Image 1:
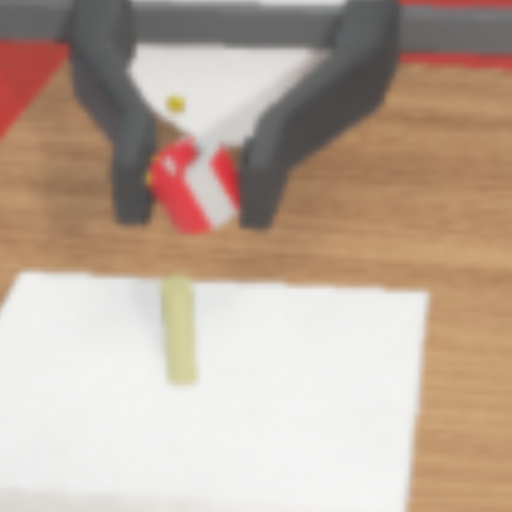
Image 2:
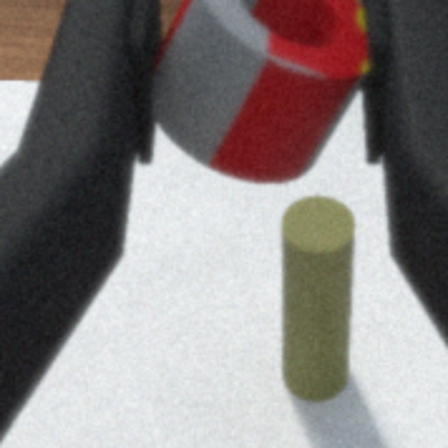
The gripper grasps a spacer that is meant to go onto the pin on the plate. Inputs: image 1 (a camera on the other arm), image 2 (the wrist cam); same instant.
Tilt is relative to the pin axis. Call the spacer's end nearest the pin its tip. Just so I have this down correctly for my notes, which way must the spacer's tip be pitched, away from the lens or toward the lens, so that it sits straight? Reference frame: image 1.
Toward

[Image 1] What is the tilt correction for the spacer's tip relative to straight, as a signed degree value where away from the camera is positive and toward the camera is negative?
-2°

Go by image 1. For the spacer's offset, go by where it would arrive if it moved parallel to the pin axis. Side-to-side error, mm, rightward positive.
8.0 mm

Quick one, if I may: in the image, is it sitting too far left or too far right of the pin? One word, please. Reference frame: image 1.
right

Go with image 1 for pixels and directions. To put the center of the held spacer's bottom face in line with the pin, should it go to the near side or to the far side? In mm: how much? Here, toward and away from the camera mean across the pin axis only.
0.6 mm to the near side

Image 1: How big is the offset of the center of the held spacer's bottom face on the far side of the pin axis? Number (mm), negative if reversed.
+0.6
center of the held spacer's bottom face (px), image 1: (211, 209)
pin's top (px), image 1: (176, 284)
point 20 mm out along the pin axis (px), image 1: (169, 192)
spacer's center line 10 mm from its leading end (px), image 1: (187, 168)
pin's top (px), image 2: (318, 223)
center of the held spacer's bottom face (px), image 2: (231, 116)
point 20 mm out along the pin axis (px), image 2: (321, 65)
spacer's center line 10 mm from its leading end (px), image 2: (279, 29)
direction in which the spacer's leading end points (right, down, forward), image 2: [-0.42, 0.79, 0.44]
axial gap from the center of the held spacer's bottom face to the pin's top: 15.7 mm
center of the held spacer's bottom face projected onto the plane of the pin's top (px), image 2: (235, 238)
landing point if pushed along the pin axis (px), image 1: (215, 280)

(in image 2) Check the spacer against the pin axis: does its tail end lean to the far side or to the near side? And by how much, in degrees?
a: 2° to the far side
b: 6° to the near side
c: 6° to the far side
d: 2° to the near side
c

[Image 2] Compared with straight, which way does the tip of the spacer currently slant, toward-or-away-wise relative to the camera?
Toward the camera

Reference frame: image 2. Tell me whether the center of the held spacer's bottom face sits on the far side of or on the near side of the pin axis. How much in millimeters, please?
1.8 mm to the near side
